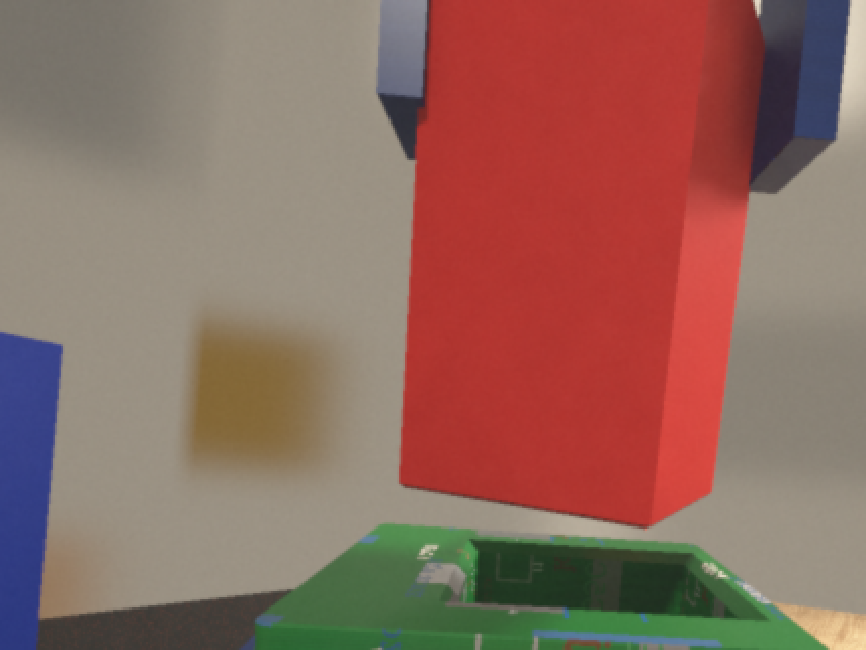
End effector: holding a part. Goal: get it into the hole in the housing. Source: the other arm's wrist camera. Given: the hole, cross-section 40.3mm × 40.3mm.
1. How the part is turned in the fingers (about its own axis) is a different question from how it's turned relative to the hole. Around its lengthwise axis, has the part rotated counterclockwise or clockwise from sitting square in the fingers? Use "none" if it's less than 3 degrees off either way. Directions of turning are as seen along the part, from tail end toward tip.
Clockwise
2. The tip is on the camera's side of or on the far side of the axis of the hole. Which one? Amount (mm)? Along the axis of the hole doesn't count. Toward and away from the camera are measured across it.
Camera's side, 0.8 mm
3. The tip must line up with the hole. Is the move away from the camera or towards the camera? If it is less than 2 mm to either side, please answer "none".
none
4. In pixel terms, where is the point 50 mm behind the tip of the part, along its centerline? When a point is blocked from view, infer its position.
[599, 164]
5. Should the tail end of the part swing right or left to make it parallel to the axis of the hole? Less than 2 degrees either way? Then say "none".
none
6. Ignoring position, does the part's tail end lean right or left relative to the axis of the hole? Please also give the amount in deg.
Right, 1 degree
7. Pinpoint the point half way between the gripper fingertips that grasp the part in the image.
[601, 151]
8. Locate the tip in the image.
[569, 491]
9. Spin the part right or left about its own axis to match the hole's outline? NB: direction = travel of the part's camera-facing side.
Right
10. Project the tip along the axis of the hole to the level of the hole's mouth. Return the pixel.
[563, 571]
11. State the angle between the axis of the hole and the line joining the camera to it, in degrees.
77 degrees
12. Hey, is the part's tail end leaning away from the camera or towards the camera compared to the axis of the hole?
Towards
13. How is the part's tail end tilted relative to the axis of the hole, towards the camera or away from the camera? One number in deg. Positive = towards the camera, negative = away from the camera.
3
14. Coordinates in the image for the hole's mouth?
[592, 572]
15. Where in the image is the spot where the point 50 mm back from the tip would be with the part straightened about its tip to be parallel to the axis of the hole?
[593, 169]
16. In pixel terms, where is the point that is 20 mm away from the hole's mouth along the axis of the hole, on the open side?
[601, 450]
